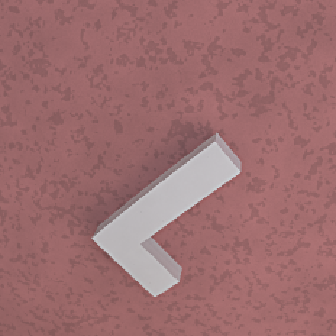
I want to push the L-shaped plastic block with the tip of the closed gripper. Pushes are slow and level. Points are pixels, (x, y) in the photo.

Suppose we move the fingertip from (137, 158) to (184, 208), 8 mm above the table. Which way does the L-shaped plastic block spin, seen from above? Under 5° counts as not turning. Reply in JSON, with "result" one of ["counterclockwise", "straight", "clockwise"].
{"result": "clockwise"}
